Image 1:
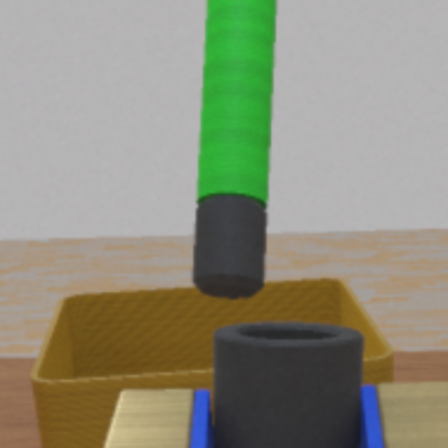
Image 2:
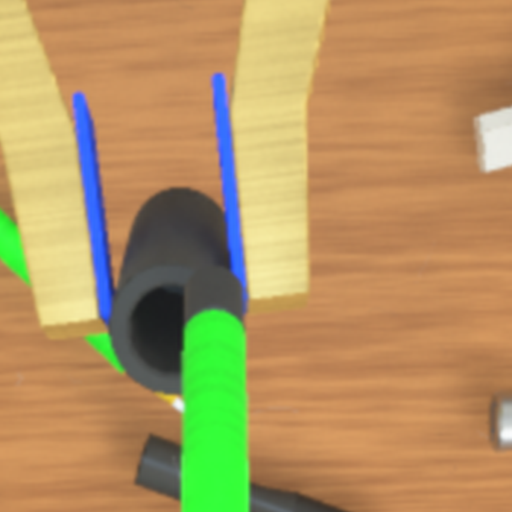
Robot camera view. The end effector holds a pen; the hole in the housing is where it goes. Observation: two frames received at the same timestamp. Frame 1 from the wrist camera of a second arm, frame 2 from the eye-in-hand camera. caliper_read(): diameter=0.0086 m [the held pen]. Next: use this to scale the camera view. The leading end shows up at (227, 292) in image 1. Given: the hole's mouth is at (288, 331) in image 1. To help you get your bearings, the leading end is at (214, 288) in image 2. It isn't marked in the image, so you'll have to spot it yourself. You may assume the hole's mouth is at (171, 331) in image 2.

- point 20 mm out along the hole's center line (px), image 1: (291, 168)
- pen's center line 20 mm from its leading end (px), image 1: (235, 130)
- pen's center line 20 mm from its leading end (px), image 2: (214, 383)
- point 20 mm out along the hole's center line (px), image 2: (165, 376)
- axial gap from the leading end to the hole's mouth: 5.6 mm
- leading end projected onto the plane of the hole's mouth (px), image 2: (214, 278)
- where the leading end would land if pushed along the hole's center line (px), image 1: (227, 338)

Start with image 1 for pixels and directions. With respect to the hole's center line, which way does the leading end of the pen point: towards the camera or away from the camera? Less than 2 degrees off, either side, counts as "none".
towards

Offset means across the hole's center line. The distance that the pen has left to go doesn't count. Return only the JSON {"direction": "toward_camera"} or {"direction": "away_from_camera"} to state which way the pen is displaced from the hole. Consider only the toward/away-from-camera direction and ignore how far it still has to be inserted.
{"direction": "toward_camera"}

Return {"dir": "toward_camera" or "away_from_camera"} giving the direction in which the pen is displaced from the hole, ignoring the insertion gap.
{"dir": "toward_camera"}

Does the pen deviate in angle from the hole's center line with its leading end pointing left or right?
left

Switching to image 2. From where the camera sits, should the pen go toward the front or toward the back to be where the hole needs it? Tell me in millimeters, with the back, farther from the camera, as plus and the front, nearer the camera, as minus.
+8.2 mm

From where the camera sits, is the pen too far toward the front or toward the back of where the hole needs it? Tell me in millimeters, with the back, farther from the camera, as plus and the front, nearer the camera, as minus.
-8.2 mm

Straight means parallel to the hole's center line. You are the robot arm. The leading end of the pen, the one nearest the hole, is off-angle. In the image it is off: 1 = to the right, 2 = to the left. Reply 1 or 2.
2

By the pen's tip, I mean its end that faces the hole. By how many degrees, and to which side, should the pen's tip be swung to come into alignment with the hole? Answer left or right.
3 degrees, right
